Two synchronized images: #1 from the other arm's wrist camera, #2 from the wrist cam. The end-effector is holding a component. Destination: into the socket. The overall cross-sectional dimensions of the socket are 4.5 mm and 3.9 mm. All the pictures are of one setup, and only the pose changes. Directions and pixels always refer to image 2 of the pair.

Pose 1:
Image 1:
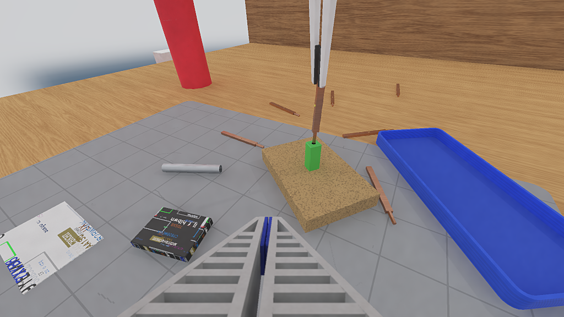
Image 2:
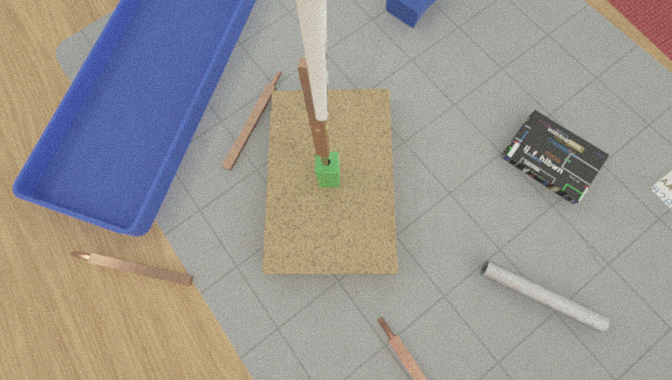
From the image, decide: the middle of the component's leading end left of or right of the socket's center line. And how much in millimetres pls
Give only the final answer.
1.1 mm left
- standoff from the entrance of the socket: 0.5 mm

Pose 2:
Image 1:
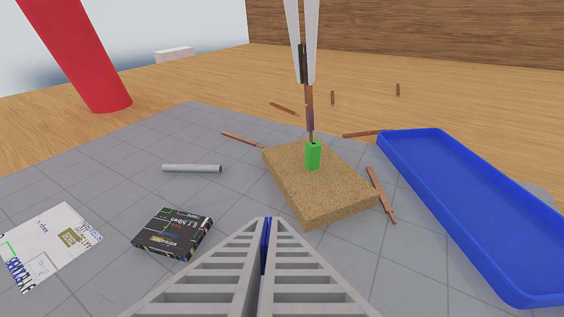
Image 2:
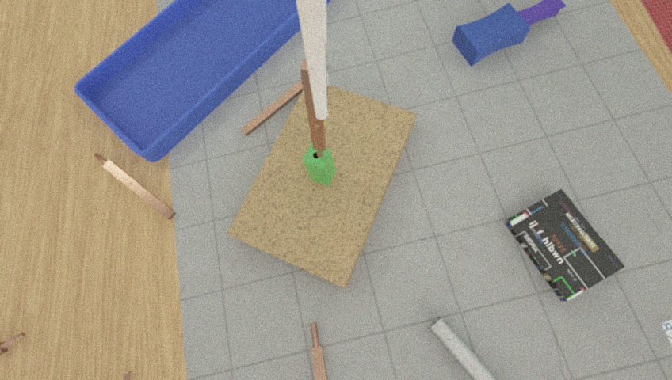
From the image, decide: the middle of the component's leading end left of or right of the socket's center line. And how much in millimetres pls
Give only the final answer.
2.1 mm right
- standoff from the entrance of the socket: 2.5 mm

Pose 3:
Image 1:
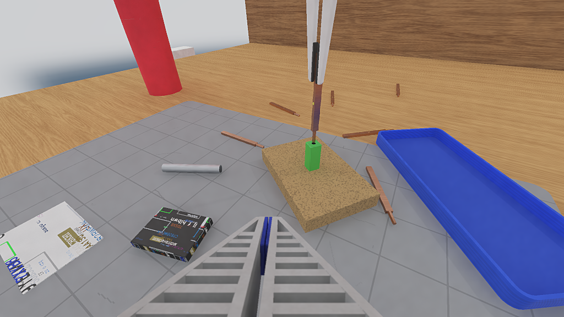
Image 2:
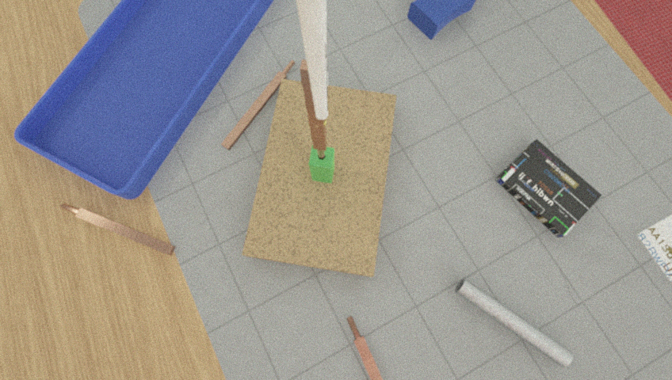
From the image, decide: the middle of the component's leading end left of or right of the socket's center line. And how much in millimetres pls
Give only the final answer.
0.1 mm left
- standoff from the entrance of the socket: 1.8 mm

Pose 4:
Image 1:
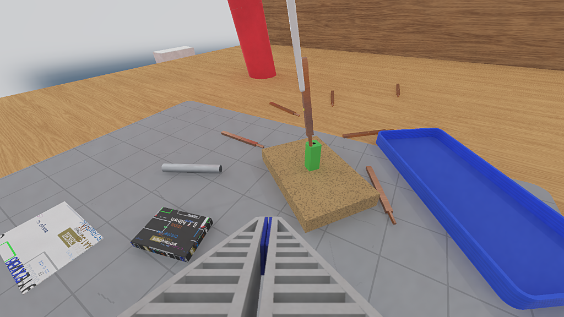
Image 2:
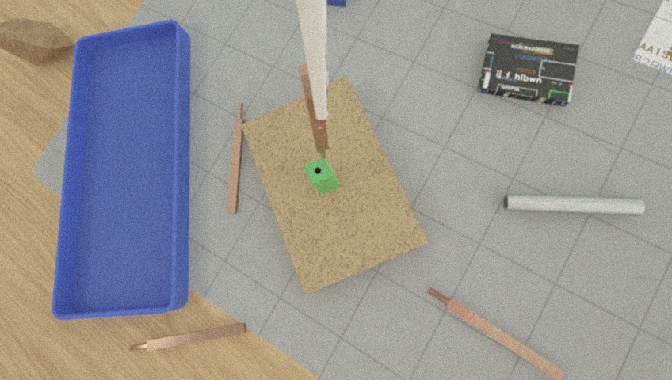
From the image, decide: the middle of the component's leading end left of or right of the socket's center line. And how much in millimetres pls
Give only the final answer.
3.5 mm right
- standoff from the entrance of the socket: 1.9 mm
